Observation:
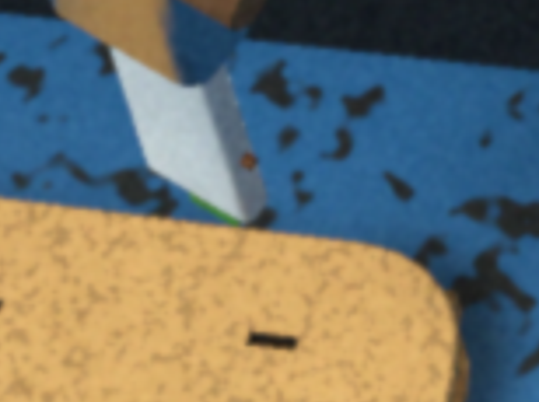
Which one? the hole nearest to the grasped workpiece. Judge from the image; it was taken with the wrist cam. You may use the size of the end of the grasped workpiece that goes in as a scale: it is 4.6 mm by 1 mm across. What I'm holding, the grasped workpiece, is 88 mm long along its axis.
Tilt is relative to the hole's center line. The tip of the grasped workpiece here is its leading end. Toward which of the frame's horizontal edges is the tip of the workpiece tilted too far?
Toward the top edge
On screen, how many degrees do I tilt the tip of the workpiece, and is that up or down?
7°, down
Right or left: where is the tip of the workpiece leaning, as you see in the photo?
left
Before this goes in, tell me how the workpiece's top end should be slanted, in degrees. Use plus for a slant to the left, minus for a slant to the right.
+10°
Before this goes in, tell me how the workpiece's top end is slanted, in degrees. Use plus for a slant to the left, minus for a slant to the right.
-10°
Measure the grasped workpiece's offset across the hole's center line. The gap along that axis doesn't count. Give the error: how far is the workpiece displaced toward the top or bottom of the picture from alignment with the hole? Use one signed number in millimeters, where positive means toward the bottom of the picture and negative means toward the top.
-2.4 mm
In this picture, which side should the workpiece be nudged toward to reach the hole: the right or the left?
It should be nudged toward the left.
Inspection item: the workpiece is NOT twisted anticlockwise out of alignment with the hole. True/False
True
